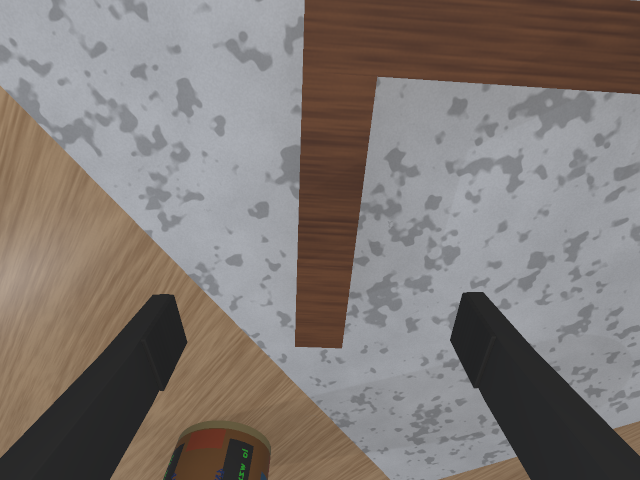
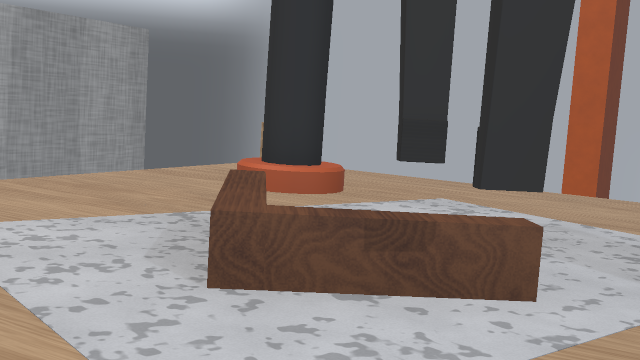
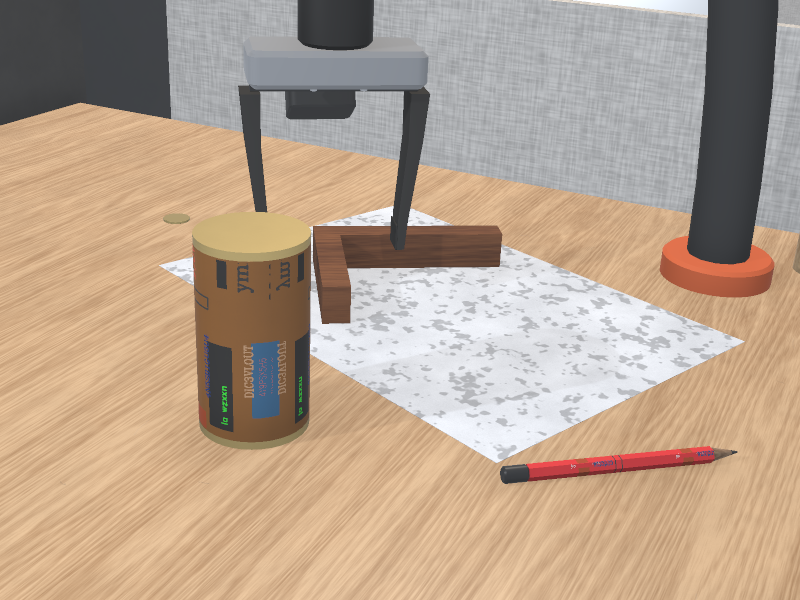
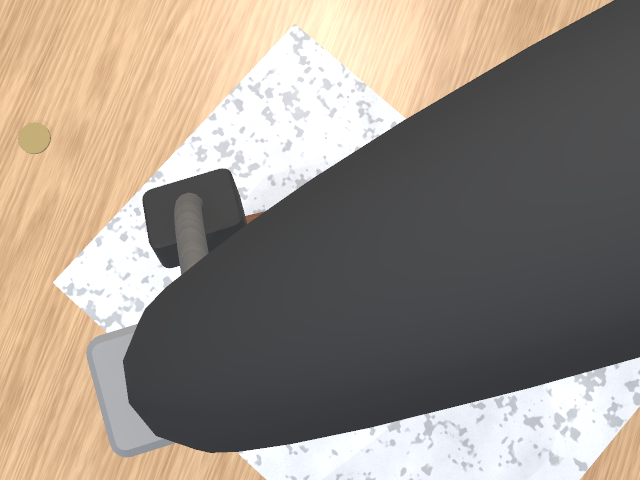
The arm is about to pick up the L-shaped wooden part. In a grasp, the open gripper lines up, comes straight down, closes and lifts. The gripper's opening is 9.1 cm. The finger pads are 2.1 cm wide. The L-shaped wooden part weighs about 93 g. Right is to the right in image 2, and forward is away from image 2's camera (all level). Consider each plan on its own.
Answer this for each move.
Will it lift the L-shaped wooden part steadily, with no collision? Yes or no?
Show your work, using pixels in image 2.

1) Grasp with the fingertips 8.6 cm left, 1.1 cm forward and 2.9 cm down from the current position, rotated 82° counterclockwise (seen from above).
Open fingertips: (120, 221) and (345, 235)
Their height above the table: 1.8 cm
Way in: a finger hits the L-shaped wooden part at (348, 209).
Answer: No

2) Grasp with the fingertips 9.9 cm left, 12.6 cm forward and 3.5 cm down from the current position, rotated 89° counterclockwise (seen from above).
Open fingertips: (151, 198) and (313, 205)
Their height above the table: 1.2 cm
Way in: clear.
The fingers overlap it by 1.7 cm from their tips.
Width at the pads: 1.9 cm
Once gripped, the pads press on it head-on.
Weight: about 93 g
Center of mass: (299, 229), 9.6 cm horizontally from the middle of where it's gripped
The pads can hold that.
Answer: Yes

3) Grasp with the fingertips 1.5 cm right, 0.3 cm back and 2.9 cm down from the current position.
Open fingertips: (451, 229) and (543, 281)
Their height above the table: 1.8 cm
Way in: clear.
The fingers overlap it by 1.1 cm from their tips.
Width at the pads: 2.2 cm
Once gripped, the pads press on it head-on.
Weight: about 93 g
Center of mass: (299, 229), 8.1 cm horizontally from the middle of where it's gripped
The pads can hold that.
Answer: Yes
